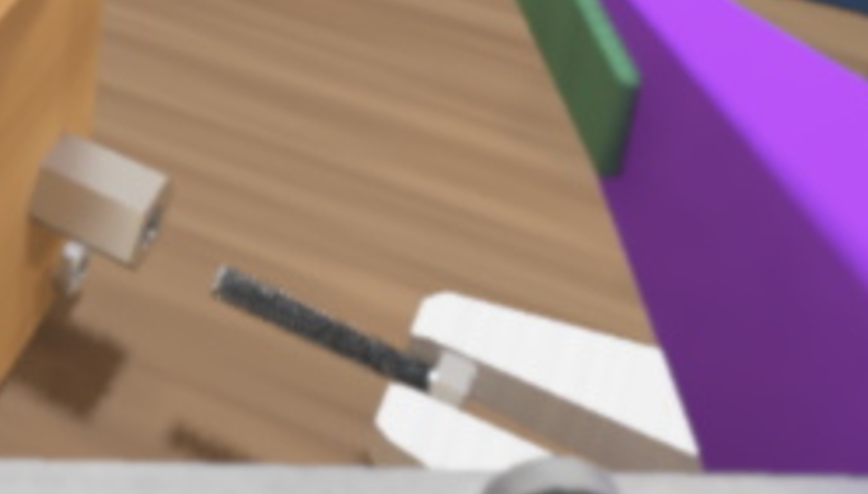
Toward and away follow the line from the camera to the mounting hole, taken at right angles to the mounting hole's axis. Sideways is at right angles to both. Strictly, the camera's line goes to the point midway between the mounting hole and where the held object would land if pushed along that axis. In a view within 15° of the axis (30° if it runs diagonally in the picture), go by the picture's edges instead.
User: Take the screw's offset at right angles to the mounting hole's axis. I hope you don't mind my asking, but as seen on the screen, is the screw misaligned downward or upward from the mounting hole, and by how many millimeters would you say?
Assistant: Downward, 2.1 mm
